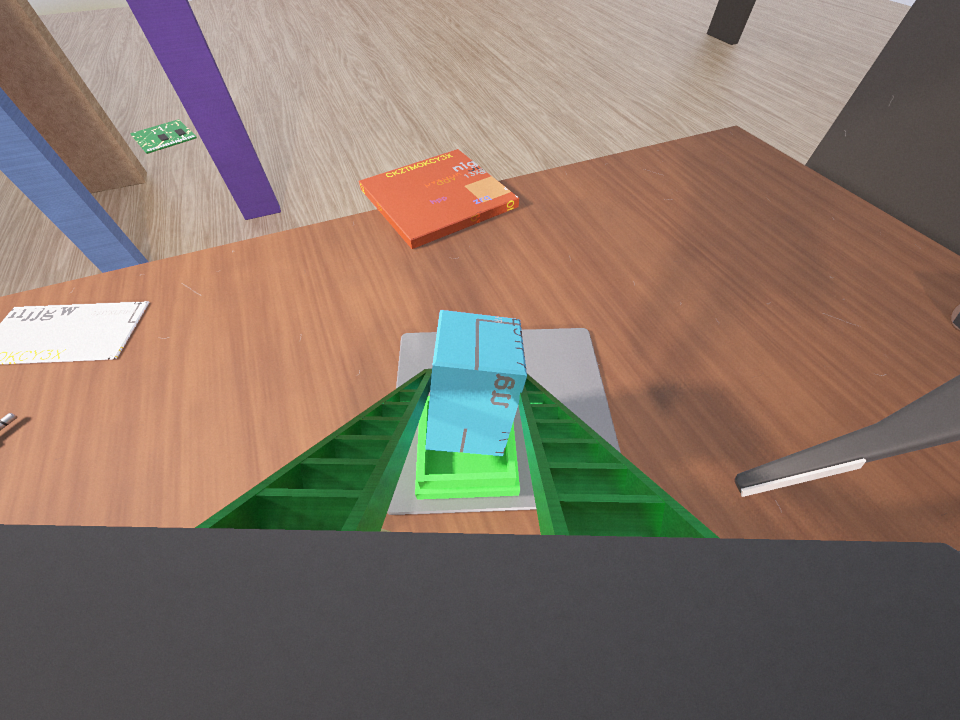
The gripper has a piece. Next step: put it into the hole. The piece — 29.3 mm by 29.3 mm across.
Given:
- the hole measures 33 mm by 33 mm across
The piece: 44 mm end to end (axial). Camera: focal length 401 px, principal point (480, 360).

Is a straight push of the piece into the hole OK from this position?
Not yet. Swing the piece's tail end 9° to the left and 12° nearer to the camera, pivoting on its lower end. Roll it 3° anticlockwise, as seen from its tail end. Move the piece 2.2 mm nearer to the camera. Then slide it straight in.

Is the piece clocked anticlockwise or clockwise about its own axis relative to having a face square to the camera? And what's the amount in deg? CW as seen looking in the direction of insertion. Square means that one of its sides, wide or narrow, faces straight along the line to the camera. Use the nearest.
anticlockwise, 6°

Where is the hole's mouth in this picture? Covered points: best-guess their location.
(466, 434)

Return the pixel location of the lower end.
(465, 423)

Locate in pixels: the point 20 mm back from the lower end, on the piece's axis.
(471, 389)

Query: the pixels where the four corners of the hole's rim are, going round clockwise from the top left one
(427, 400), (503, 398), (509, 471), (424, 474)

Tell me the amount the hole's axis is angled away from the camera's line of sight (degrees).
25°

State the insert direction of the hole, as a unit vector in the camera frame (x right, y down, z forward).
[0.00, 0.59, 0.81]

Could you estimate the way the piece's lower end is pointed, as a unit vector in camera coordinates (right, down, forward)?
[-0.14, 0.74, 0.66]

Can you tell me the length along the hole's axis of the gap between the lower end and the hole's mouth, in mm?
5.0 mm

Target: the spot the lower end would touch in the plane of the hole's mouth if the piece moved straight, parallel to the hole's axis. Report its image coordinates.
(465, 429)
